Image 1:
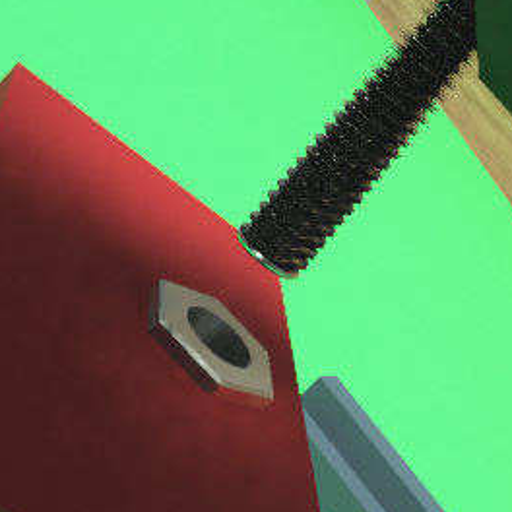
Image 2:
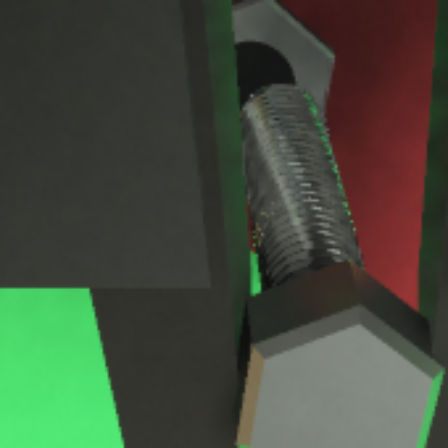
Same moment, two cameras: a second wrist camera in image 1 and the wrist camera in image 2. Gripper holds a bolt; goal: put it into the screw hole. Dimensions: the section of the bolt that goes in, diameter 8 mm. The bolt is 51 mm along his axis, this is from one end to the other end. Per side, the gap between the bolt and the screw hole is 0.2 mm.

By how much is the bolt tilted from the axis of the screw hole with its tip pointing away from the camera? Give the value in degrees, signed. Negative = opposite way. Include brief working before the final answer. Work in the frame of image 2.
If it were straight, the bolt would be seen about 20° from end-on
It's seen about 20° from end-on
Its tail end leans 20 - 20 = 0°
Answer: 0
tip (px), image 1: (266, 256)
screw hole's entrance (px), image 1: (219, 336)
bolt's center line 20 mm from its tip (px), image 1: (393, 103)
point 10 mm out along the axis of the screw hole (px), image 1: (288, 269)
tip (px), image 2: (281, 126)
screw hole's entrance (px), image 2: (251, 87)
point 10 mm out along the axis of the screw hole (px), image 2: (247, 127)
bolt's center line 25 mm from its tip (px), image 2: (305, 243)
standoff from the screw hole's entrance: 8.9 mm
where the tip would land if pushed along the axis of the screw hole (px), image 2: (283, 91)
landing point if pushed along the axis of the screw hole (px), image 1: (206, 315)
